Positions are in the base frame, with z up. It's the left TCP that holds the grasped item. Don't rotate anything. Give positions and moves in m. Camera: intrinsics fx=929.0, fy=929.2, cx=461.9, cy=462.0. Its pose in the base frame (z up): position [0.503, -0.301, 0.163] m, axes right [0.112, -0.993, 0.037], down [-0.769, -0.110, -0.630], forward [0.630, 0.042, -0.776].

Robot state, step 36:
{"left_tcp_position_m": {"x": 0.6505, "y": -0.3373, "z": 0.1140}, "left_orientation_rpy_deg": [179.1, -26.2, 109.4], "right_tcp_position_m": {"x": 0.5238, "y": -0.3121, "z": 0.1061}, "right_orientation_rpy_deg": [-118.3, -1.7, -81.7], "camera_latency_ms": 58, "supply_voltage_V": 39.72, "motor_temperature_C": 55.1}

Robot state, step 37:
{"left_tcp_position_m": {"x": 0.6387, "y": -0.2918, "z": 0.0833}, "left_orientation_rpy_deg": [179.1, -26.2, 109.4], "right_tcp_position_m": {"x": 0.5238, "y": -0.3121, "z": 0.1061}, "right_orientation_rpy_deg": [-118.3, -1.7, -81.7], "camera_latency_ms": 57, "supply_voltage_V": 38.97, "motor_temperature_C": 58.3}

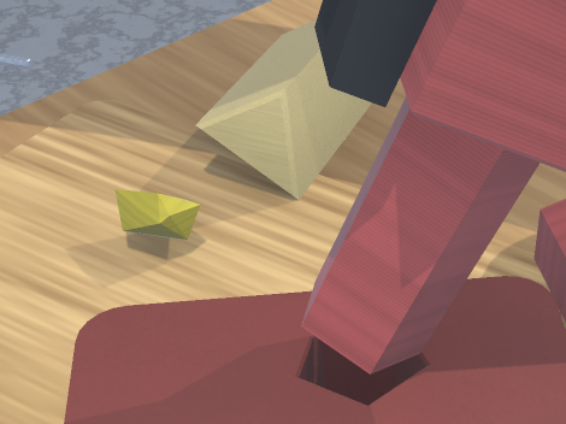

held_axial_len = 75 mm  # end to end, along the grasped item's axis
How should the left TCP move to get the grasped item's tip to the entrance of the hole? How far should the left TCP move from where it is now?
{"x": 0.0000, "y": 0.0000, "z": -0.0077}
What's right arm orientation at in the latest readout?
[-118.3, -1.7, -81.7]
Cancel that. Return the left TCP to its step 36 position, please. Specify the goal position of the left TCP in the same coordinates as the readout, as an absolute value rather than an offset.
{"x": 0.6505, "y": -0.3373, "z": 0.1140}
